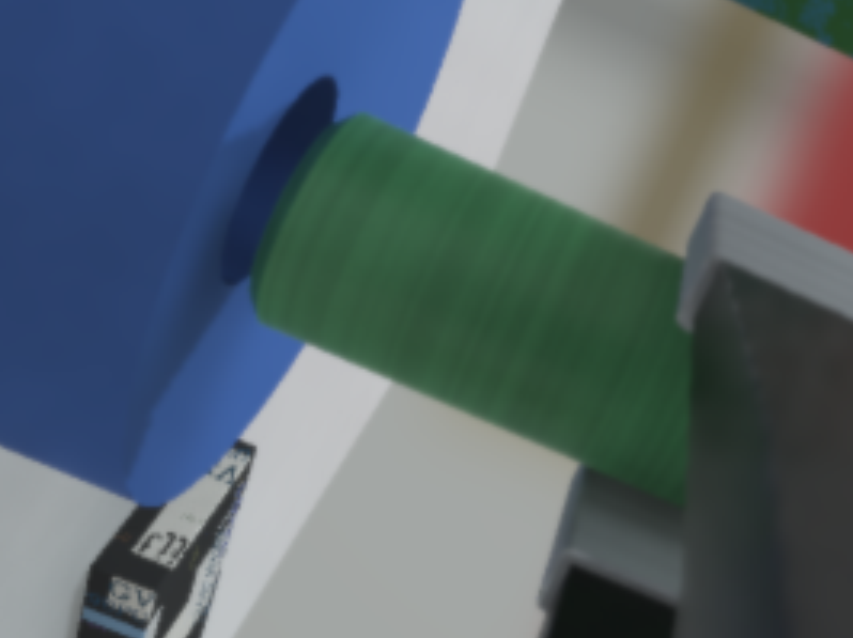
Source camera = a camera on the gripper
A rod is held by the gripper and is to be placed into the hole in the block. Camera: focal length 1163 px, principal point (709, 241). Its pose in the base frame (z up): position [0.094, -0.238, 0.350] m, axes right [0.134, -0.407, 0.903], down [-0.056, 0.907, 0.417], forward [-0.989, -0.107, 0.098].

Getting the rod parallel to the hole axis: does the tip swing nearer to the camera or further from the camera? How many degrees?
0°

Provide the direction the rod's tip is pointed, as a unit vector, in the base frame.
[0.00, 0.00, -1.00]

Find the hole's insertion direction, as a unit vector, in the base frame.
[0.00, 0.00, -1.00]

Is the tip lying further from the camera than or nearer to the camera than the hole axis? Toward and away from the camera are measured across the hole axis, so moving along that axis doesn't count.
nearer

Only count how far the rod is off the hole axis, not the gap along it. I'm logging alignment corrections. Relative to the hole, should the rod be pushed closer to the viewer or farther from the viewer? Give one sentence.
It should be pushed farther from the viewer.

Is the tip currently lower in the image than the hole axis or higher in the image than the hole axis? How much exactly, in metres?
lower, 0.002 m

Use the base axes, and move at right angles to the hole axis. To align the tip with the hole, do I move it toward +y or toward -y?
-y
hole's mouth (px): (282, 180)
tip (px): (300, 211)
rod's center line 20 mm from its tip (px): (456, 280)
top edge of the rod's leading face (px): (344, 121)
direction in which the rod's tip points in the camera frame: [-0.90, -0.42, -0.10]
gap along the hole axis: 0.005 m
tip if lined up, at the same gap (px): (320, 197)
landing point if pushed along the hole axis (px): (261, 193)
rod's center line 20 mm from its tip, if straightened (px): (456, 280)
